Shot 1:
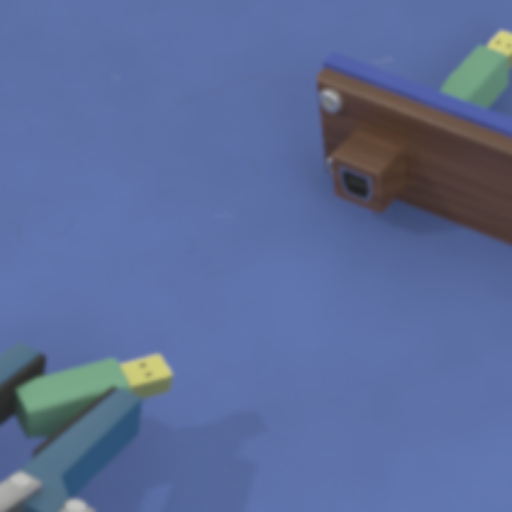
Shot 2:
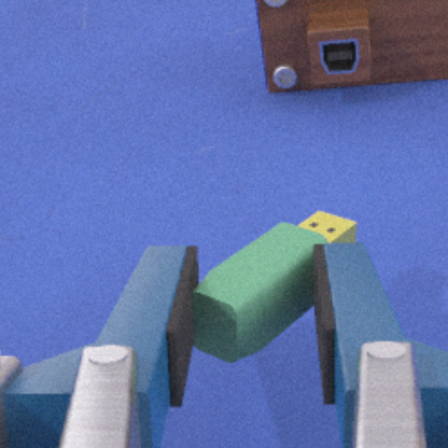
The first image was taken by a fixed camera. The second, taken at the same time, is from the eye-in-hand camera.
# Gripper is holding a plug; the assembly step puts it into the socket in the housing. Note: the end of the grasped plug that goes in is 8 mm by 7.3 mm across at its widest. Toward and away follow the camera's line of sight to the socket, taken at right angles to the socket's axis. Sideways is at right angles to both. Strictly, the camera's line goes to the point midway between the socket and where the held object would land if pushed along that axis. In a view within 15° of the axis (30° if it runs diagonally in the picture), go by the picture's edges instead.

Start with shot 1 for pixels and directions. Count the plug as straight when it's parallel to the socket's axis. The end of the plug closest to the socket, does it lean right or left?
It leans right.

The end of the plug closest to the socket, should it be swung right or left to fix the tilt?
It should be swung left.

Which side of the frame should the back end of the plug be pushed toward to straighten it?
Right

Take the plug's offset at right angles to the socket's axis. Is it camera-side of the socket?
Yes.

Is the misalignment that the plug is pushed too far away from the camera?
No

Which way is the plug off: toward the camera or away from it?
Toward the camera, 2 mm.

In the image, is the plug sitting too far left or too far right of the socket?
Left

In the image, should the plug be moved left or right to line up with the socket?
Right
